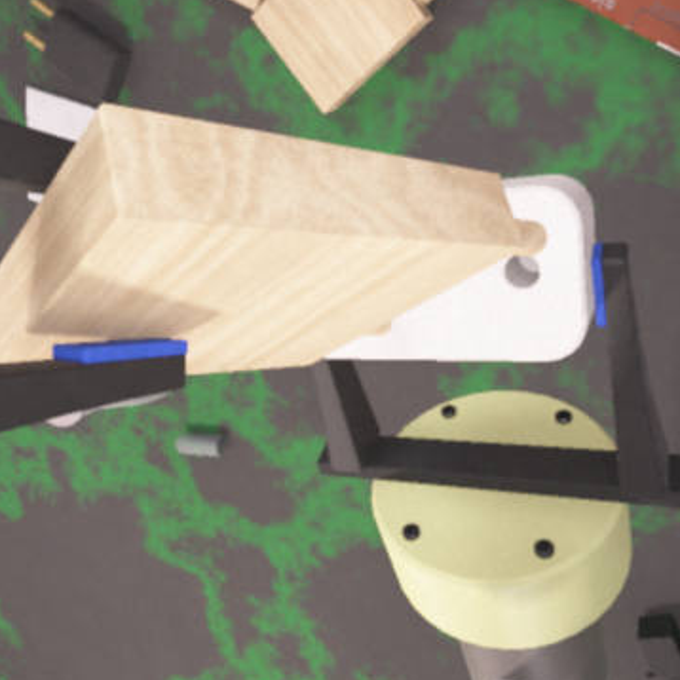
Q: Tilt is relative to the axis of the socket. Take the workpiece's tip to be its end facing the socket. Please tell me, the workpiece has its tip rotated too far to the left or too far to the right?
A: Too far to the right.

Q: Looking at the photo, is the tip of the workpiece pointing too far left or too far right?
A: It's pointing too far right.

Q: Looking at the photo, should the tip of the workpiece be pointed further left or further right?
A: It should be pointed further left.

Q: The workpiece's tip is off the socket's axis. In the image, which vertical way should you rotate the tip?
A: Up

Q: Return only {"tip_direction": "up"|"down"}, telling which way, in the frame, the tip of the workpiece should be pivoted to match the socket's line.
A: {"tip_direction": "up"}

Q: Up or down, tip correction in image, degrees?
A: Up 10°

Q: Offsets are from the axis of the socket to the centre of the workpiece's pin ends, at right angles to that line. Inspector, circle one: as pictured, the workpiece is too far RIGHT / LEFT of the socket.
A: Right

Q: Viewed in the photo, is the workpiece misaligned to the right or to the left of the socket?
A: Right

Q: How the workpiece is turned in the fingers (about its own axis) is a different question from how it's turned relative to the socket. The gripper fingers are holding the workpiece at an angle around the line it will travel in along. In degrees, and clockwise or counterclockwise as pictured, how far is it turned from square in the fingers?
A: 24 degrees, counterclockwise

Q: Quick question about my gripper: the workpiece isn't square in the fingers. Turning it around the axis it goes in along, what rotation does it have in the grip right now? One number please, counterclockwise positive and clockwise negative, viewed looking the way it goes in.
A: 24°

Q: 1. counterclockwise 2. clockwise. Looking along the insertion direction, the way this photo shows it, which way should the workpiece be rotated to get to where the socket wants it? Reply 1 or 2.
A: 2

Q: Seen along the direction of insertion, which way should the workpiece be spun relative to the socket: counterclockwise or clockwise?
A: It should be spun clockwise.
